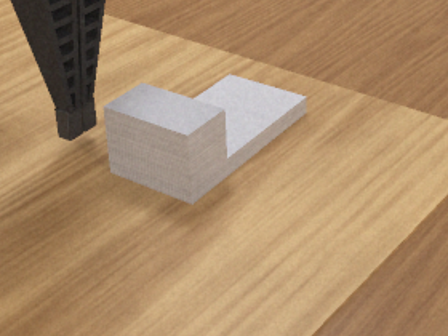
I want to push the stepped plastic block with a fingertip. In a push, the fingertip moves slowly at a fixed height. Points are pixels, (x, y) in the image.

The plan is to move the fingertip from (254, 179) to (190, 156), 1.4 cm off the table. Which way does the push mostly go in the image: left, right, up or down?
left

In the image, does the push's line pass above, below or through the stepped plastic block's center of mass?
Below it

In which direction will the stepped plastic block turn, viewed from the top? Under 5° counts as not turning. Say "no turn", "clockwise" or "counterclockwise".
clockwise
